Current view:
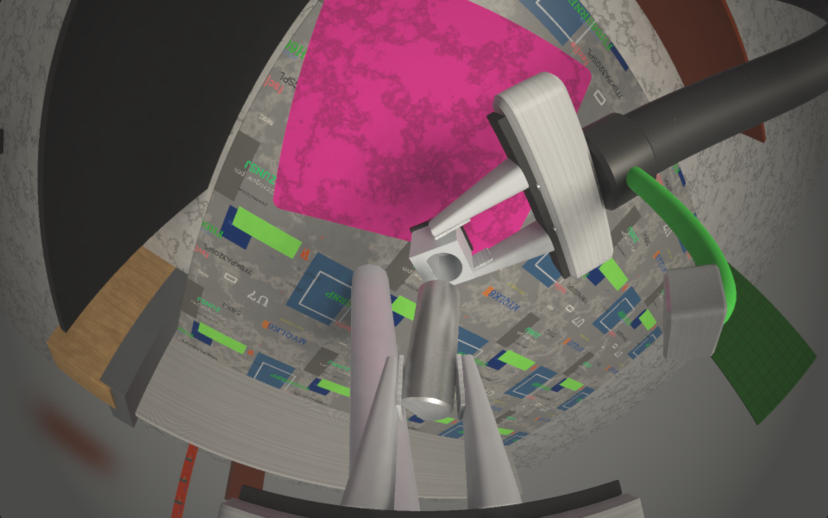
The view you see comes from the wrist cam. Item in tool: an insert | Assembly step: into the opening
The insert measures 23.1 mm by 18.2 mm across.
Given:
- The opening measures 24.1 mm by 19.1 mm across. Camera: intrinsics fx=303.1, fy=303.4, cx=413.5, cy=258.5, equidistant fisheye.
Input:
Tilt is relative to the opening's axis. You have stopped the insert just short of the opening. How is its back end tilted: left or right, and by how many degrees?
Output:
Left, 4°
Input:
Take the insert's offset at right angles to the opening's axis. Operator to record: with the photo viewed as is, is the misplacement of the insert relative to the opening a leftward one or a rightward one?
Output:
Leftward
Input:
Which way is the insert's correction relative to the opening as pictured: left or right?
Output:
Right
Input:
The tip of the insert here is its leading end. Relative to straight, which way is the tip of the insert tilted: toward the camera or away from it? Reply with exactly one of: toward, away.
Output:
toward
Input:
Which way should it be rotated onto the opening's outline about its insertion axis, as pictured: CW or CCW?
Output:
CW
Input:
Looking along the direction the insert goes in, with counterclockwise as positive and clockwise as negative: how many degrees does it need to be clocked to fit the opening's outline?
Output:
-4°
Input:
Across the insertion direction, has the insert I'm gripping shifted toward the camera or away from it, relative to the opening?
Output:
It has shifted toward the camera.
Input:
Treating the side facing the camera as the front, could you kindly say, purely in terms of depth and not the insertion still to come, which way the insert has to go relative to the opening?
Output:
Toward the back
